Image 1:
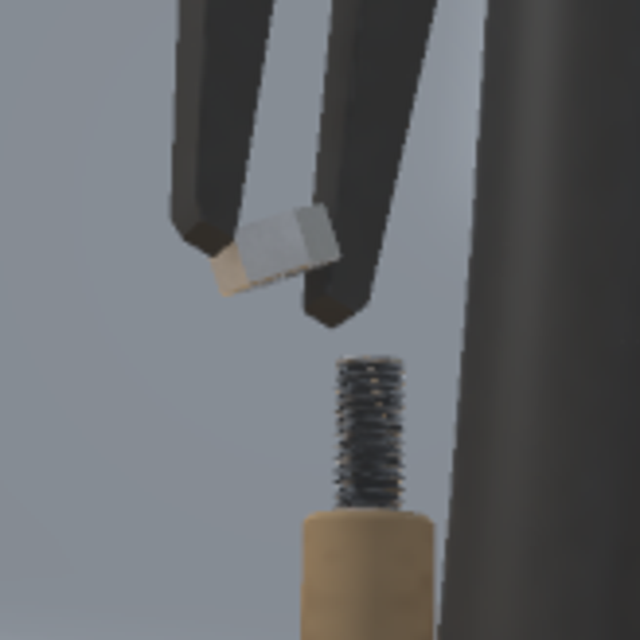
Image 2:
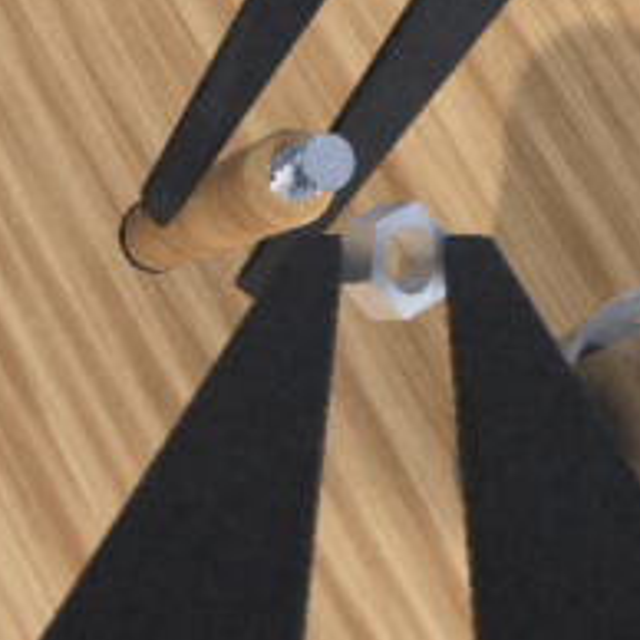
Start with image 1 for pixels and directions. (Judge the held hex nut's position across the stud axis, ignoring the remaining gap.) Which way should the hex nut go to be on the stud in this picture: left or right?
right

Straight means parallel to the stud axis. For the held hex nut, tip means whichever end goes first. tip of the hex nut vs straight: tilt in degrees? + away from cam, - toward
+11°

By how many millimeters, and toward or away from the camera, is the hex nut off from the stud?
8 mm away from the camera.

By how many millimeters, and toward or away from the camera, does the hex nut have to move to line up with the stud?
8 mm toward the camera.

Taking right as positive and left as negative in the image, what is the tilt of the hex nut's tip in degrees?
19°
